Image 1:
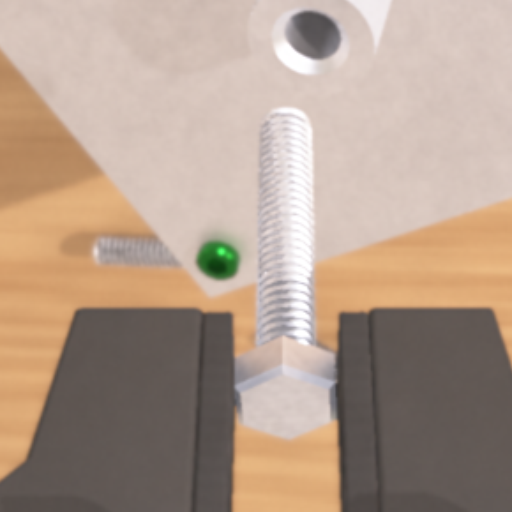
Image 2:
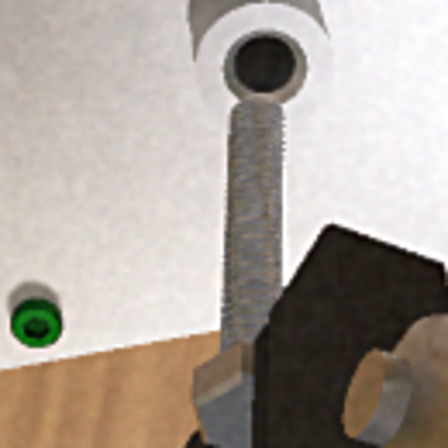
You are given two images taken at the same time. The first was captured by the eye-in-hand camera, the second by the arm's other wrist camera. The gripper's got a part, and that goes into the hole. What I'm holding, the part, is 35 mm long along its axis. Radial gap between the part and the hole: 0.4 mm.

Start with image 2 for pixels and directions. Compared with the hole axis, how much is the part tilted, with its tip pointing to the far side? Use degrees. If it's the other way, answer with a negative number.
-10
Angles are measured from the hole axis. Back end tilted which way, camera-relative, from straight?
Away from the camera.
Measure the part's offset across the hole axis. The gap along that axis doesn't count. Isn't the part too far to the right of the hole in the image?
No
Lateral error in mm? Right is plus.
-1 mm
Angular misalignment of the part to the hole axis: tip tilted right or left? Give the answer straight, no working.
Right
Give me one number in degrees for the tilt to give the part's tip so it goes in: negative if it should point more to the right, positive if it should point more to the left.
+7°
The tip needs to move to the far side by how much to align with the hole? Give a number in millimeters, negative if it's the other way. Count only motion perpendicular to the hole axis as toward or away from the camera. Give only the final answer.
1
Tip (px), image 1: [285, 127]
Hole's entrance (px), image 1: [310, 41]
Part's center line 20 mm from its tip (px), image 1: [285, 275]
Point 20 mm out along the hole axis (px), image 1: [265, 169]
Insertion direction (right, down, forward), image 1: [0.17, -0.71, 0.69]
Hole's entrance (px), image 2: [265, 69]
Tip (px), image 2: [257, 117]
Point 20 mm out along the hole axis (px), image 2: [286, 172]
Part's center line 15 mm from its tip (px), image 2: [255, 234]
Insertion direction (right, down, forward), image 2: [-0.14, -0.58, 0.81]
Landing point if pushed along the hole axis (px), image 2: [247, 61]
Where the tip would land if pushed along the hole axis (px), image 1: [310, 56]
